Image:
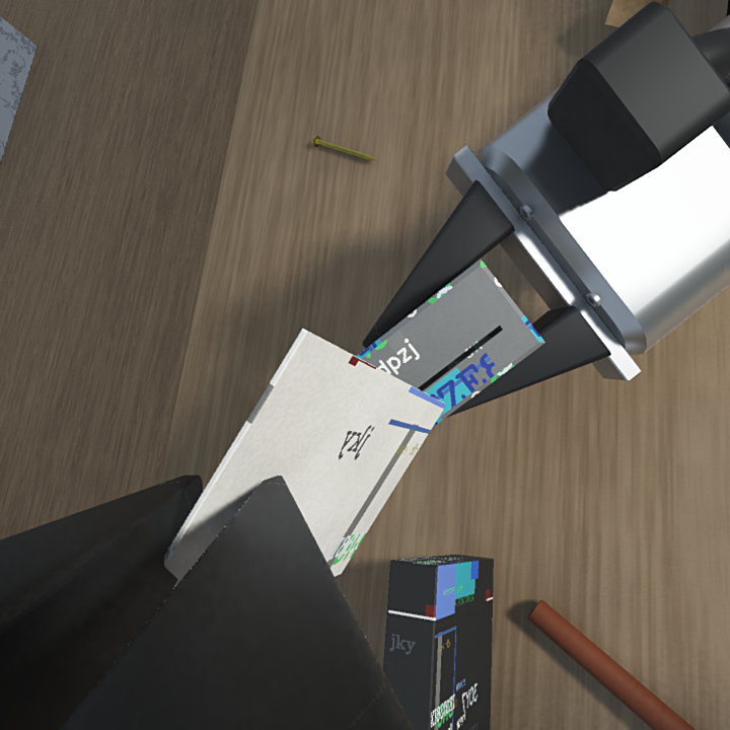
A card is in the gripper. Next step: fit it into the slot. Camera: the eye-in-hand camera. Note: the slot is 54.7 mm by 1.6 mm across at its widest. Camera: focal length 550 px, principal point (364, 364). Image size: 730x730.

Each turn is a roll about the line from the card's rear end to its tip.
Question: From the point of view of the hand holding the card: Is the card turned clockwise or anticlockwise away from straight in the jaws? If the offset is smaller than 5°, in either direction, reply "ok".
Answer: Clockwise

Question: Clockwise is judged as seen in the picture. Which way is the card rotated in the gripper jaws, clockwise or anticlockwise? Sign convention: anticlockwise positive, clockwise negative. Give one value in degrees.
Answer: -33.5

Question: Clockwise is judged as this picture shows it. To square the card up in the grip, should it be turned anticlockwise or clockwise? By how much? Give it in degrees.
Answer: Anticlockwise, 33.5°

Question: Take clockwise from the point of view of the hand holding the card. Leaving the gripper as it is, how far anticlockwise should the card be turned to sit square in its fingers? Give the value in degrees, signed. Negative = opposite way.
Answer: 33.5
